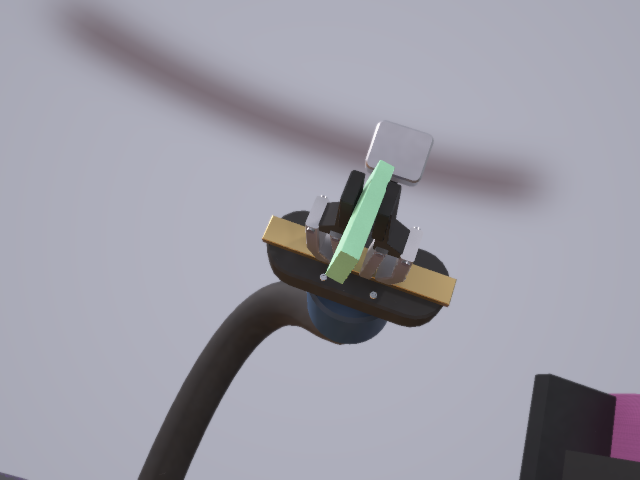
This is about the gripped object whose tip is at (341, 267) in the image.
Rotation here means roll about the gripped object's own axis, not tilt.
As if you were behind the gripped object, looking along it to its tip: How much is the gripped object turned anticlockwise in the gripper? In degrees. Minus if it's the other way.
13
